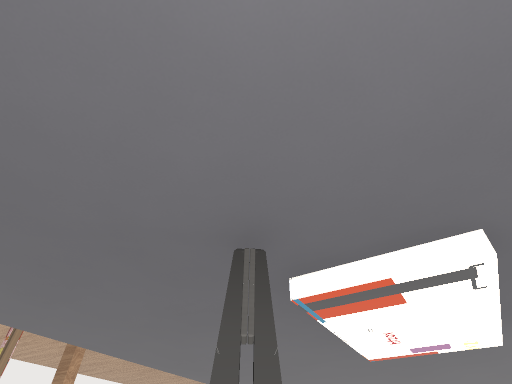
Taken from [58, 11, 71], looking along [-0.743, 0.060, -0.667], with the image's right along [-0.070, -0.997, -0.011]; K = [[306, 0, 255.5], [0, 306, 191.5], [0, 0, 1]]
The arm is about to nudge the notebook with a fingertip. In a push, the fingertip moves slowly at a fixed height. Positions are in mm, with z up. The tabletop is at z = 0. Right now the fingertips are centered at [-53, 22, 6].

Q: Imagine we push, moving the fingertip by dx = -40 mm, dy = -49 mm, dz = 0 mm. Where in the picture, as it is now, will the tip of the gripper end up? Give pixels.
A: [353, 292]

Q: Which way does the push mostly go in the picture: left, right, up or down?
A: right

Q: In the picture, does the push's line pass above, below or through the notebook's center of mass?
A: Through it

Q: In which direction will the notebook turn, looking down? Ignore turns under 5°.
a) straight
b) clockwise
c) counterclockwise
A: a
